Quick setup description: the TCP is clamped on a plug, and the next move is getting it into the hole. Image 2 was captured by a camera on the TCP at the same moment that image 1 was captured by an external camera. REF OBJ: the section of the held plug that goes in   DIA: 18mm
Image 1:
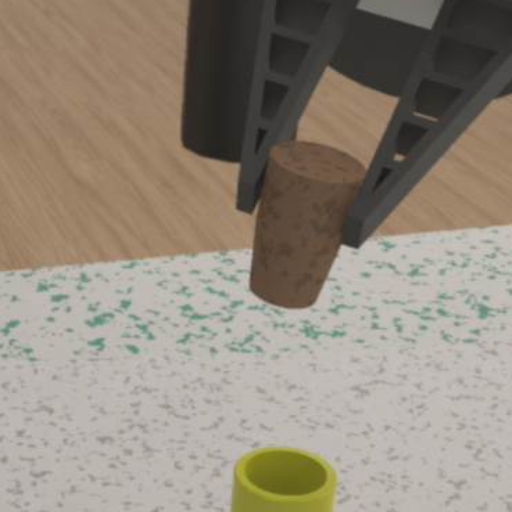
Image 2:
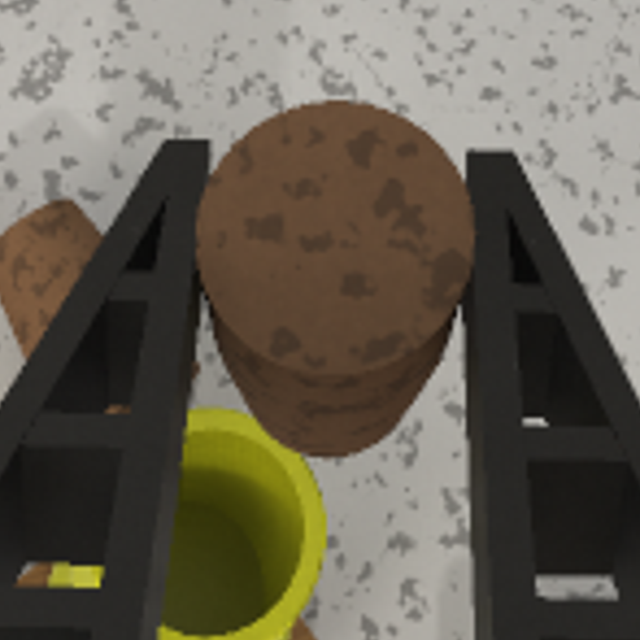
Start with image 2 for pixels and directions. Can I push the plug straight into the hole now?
Not yet. Swing the plug's rear end 9° right, pivoting on its leading end. Shift the plug 4.2 mm left and 2.8 mm down in the image. Then guide it straight in.
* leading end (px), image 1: (282, 291)
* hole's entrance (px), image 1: (285, 472)
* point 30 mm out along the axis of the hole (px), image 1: (298, 354)
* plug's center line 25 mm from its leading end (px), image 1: (313, 180)
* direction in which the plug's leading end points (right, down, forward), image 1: [-0.17, 0.81, 0.56]
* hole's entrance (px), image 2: (209, 530)
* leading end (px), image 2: (330, 364)
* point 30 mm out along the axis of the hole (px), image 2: (250, 448)
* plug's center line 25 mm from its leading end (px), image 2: (335, 252)
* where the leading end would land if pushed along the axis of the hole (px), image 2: (254, 501)
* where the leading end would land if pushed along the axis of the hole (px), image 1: (264, 474)
